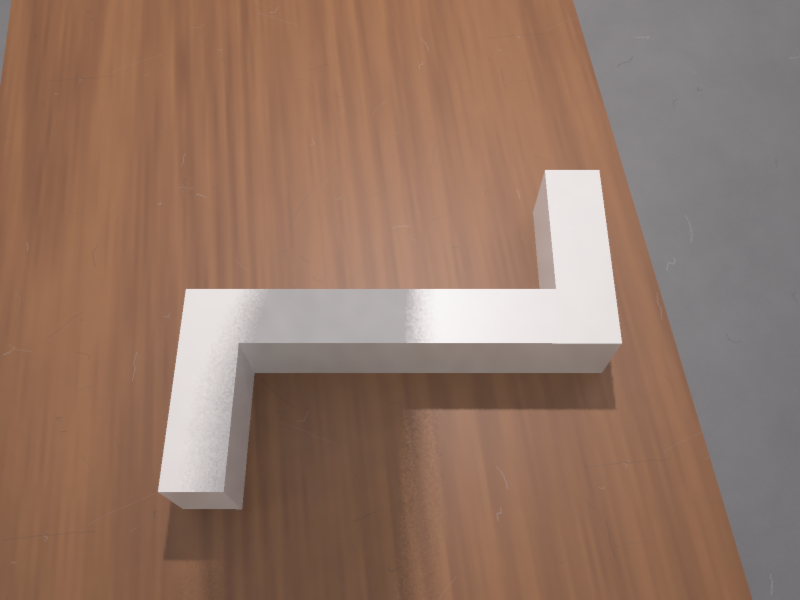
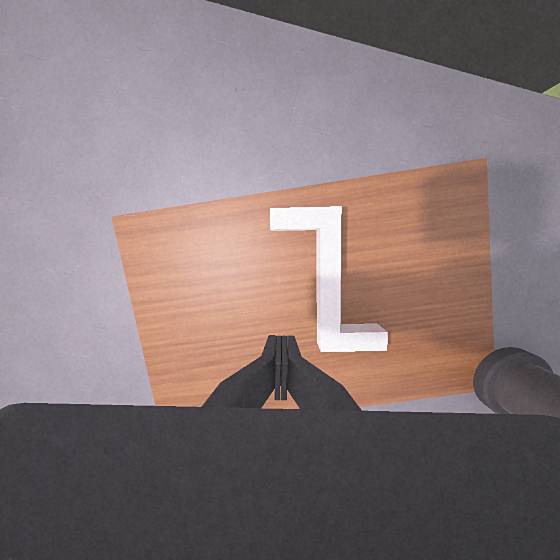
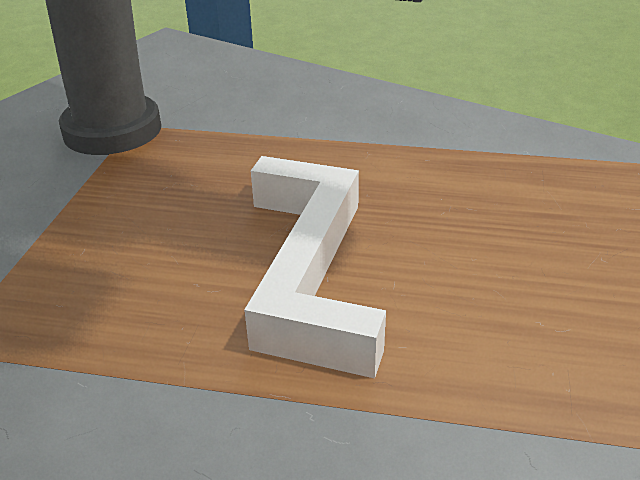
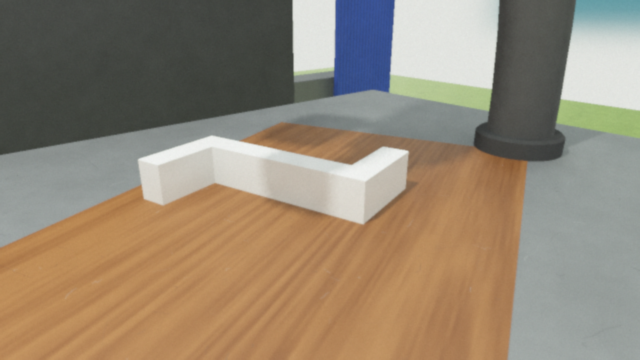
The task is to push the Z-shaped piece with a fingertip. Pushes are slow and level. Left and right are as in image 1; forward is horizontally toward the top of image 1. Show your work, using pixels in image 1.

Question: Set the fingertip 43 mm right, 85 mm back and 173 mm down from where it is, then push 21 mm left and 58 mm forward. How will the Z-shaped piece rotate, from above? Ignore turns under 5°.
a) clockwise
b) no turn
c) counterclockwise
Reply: Center of mass: (400, 332)
Path: (476, 400) to (420, 268)
Looking along the push, its line passes 18 mm right of the center of mass.
Pushing on the right turns it counterclockwise.
Answer: c
